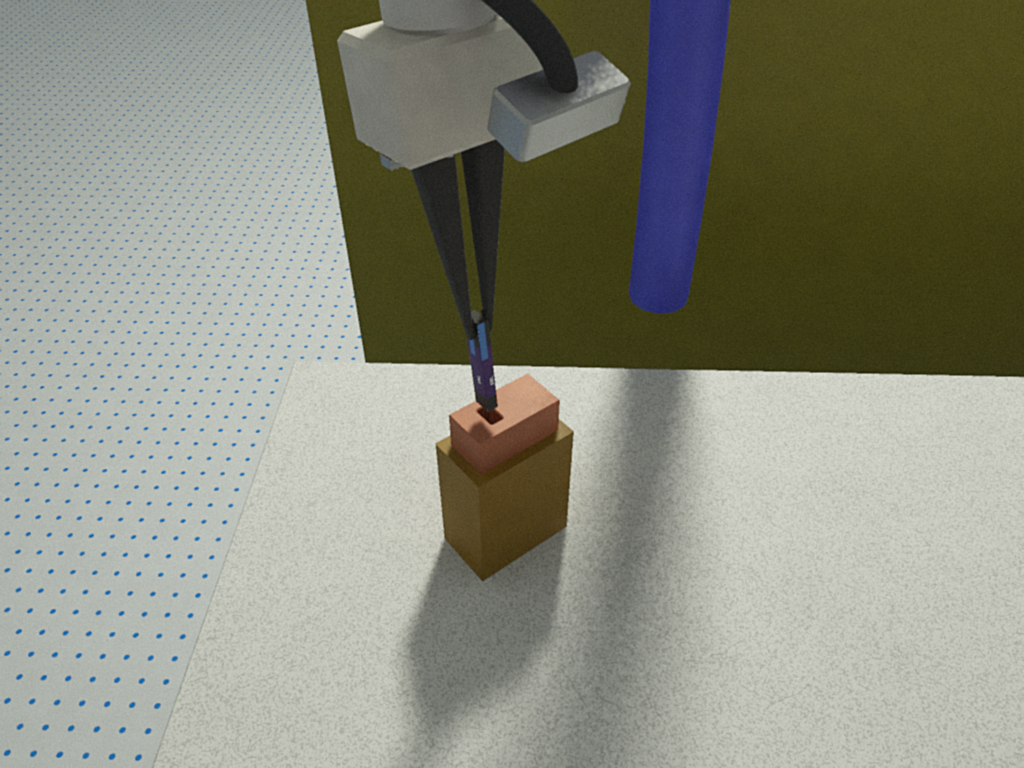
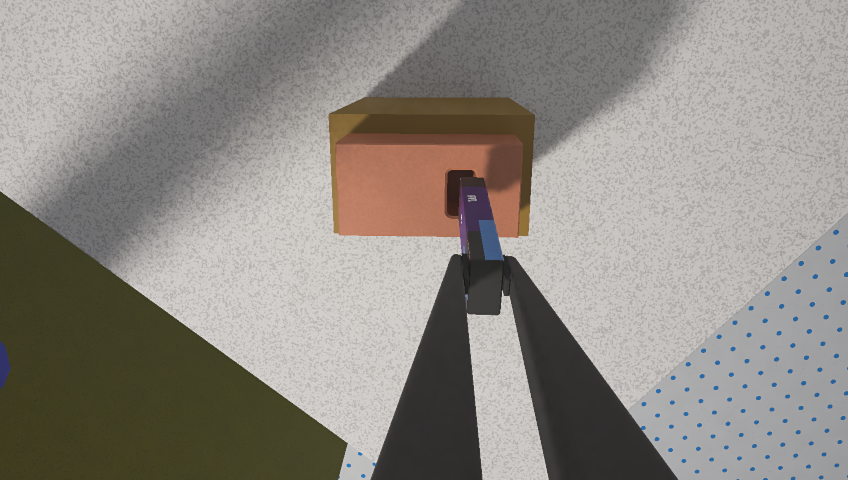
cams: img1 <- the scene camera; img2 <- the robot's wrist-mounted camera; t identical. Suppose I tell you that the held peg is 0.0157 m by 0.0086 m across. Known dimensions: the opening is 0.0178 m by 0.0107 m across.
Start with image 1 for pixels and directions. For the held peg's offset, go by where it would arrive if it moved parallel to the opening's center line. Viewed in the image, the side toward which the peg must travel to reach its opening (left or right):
Right
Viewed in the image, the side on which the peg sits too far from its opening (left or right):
Left
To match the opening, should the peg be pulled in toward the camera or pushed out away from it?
Pushed out
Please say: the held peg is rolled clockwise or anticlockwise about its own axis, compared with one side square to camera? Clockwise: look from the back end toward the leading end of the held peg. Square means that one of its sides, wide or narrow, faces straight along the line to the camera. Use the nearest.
anticlockwise
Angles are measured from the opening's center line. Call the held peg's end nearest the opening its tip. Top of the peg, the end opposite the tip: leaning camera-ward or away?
Away
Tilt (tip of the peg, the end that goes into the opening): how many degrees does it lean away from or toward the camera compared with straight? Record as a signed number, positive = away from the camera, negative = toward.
-4°
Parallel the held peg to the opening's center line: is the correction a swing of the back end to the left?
no
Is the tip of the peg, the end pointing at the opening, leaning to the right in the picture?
Yes
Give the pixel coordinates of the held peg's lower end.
(486, 404)
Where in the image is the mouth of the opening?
(489, 414)
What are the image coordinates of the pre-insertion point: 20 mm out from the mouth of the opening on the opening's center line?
(489, 392)
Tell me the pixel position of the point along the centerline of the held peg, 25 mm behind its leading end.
(483, 374)
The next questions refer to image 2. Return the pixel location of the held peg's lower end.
(471, 197)
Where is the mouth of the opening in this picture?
(461, 193)
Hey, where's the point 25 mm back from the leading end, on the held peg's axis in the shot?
(475, 222)
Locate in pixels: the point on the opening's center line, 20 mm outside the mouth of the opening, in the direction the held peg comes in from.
(462, 206)
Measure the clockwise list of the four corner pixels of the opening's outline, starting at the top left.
(447, 170), (476, 170), (474, 216), (446, 216)
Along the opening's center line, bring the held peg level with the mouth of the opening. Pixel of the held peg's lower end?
(469, 190)
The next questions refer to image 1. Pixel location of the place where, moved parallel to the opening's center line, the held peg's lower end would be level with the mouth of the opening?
(487, 417)
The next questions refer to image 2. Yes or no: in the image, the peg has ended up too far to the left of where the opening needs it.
No
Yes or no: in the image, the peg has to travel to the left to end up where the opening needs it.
Yes
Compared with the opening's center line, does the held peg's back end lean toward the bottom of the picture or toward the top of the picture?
down
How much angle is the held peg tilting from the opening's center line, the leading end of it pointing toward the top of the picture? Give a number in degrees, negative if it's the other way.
6
